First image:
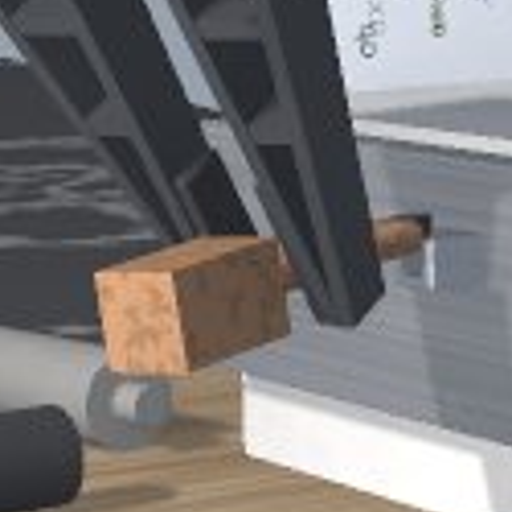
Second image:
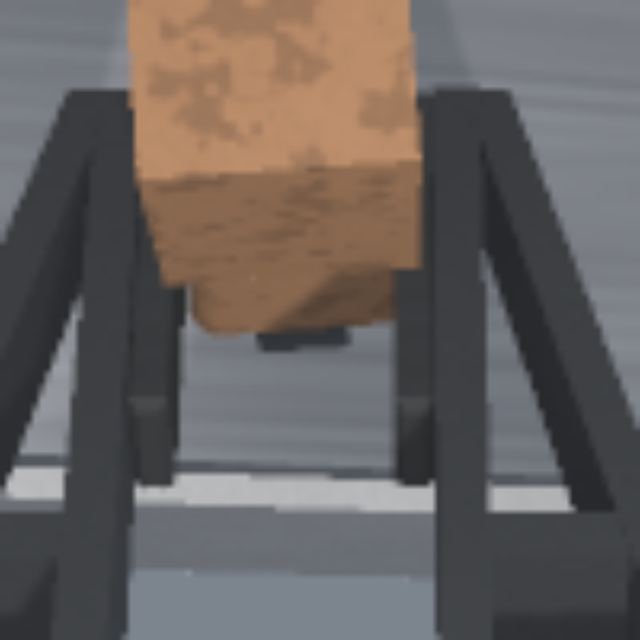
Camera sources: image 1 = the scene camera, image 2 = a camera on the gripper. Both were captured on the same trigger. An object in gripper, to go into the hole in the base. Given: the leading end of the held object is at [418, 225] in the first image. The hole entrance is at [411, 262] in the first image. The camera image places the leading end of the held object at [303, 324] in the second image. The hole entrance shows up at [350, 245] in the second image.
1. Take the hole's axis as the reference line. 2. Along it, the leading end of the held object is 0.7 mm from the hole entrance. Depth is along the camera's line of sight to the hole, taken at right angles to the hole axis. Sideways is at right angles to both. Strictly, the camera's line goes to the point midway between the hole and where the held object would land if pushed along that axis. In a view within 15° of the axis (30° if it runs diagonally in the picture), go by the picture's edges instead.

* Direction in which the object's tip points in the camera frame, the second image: [-0.01, 0.27, 0.96]
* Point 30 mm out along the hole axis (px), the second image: [547, 139]
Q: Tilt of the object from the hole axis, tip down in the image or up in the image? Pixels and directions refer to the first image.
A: Up
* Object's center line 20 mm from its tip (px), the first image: [304, 265]
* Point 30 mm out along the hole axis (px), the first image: [182, 290]
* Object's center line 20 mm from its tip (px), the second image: [291, 221]
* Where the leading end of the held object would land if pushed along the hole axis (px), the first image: [423, 224]
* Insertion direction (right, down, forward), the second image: [-0.33, 0.16, 0.93]
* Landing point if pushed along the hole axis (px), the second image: [299, 326]
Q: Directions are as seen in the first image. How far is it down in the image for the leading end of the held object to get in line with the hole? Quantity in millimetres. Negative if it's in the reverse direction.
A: 4.1
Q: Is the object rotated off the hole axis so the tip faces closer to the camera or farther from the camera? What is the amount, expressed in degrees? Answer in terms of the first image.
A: 17° farther
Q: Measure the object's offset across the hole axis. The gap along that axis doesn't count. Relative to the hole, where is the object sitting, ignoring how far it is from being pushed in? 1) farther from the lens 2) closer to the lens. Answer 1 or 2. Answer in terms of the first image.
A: 2
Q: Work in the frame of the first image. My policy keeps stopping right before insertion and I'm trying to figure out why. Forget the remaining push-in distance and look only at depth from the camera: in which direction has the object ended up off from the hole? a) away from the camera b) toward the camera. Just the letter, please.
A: b
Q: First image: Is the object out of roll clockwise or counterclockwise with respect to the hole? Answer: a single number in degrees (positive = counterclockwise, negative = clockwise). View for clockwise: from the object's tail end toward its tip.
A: 4
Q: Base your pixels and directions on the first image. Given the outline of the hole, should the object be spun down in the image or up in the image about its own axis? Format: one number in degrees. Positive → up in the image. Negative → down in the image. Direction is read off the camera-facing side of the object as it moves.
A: -4
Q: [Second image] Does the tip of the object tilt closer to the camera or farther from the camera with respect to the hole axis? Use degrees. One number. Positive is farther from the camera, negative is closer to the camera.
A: 14
